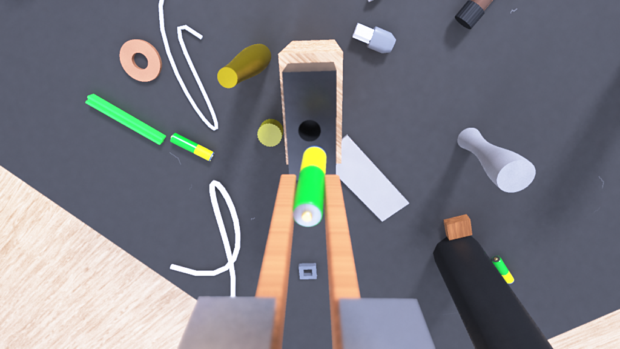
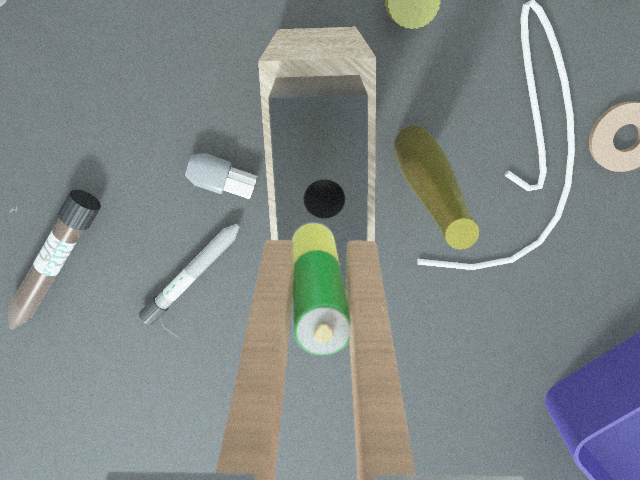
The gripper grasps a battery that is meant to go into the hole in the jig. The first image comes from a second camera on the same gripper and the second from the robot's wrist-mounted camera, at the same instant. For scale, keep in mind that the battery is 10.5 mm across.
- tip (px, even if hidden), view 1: (314, 156)
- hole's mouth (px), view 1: (309, 130)
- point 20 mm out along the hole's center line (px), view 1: (308, 144)
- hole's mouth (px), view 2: (324, 199)
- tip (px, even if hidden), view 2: (312, 241)
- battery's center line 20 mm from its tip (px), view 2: (316, 274)
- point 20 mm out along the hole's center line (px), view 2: (325, 225)
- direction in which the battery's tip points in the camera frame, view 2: [-0.05, -0.36, 0.93]
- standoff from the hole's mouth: 32 mm
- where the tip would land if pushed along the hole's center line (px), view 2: (313, 195)
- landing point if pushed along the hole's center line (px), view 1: (315, 132)

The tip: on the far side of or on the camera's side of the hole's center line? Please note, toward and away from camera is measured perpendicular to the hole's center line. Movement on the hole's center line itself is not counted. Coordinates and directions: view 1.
far side

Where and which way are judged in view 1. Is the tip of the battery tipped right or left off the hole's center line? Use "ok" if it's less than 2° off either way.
right

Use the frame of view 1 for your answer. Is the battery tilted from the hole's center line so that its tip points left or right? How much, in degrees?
3° right

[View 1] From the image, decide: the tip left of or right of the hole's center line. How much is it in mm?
3 mm right

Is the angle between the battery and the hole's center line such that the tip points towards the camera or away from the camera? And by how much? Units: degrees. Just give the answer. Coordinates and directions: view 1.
3° towards
